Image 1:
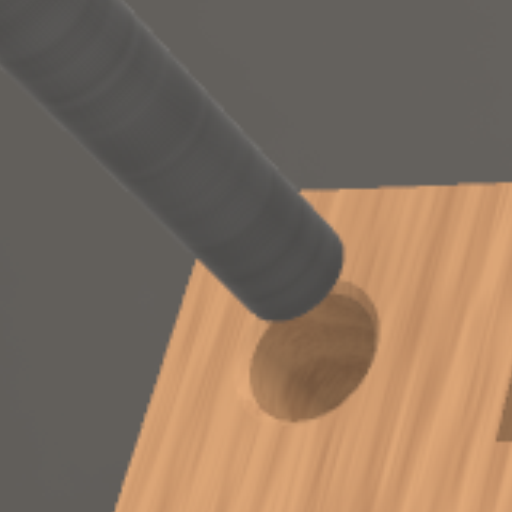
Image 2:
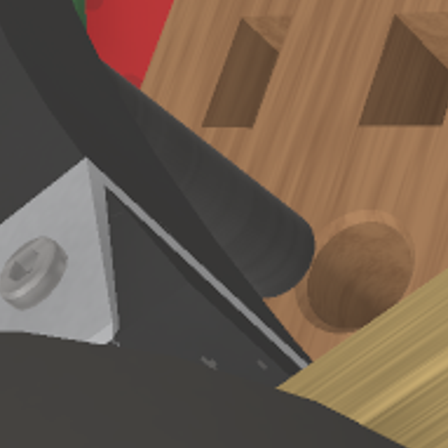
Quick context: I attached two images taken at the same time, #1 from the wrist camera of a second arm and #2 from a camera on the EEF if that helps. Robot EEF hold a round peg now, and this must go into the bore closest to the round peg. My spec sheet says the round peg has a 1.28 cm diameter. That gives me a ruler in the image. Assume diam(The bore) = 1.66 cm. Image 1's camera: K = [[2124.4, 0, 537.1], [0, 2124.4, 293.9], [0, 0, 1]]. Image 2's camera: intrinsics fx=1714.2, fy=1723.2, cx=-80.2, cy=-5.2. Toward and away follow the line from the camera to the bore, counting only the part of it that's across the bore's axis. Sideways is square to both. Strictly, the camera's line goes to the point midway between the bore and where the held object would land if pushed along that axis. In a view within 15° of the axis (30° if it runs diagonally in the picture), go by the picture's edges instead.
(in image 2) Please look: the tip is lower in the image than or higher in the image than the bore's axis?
Lower
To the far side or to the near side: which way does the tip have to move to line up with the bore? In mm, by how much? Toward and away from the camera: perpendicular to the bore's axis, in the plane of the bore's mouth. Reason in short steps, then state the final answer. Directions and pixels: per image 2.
Image 2: tip at (274, 254), bore at (353, 270)
Image 1: tip at (293, 272), bore at (306, 351)
Let g be the gap along the axis, d the offset away from image 2's camera, and s the offset downward in image 2
s ≈ 5.4 mm
In image 2 it looks 9.2 mm out along the axis: 0.66 g + 0.75 d - 0.01 s = 9.2
In image 1 it looks 6.9 mm out along the axis: 0.68 g - 0.73 d + 0.07 s = 6.9
Solving: g = 11.7 mm, d = 2.0 mm
So: Near side, 2.0 mm
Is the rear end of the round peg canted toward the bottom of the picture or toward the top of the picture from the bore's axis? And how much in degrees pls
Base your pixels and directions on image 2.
Down, 2°
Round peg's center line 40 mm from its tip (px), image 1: (81, 53)
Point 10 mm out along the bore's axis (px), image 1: (260, 310)
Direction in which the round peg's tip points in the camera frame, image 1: [0.42, 0.52, 0.74]
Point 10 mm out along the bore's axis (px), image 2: (315, 237)
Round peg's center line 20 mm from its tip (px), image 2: (191, 192)
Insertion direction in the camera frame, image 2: [0.66, 0.53, 0.53]
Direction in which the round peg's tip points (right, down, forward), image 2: [0.66, 0.49, 0.56]
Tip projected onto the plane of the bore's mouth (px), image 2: (320, 292)
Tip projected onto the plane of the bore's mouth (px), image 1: (345, 322)
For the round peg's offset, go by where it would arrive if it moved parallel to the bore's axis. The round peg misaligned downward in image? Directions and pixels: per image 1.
No
